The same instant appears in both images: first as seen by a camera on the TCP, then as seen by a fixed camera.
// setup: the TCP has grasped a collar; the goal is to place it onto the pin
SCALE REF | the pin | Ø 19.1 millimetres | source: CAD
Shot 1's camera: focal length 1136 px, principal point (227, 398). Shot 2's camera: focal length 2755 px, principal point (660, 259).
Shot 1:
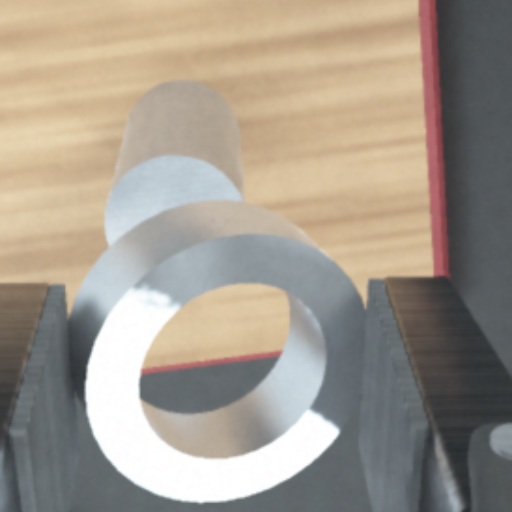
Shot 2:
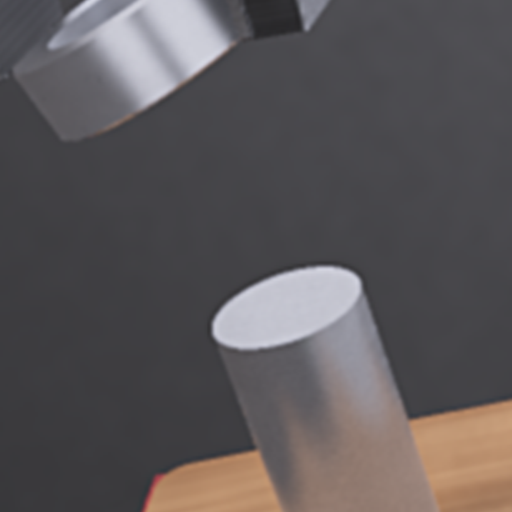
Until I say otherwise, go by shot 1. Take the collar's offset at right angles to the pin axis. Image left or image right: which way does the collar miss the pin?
Image right
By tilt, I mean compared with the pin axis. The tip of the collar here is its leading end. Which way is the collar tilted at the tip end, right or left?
Left
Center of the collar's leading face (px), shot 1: (203, 333)
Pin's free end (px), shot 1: (175, 224)
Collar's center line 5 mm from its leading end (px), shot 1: (218, 353)
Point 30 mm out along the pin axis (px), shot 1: (168, 316)
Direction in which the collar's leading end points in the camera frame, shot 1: [-0.33, -0.47, 0.82]
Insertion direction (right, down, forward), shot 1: [-0.01, -0.48, 0.88]
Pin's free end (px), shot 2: (286, 307)
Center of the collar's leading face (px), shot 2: (168, 67)
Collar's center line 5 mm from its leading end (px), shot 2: (143, 33)
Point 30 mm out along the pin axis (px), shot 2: (209, 93)
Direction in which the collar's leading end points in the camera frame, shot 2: [0.53, 0.79, 0.32]
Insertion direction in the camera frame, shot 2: [0.25, 0.86, 0.45]
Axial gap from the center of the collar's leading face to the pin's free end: 34 mm
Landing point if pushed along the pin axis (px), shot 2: (258, 310)
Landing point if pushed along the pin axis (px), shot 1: (204, 225)
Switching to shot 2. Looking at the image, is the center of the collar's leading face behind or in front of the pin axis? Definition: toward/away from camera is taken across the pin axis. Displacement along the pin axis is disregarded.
Behind
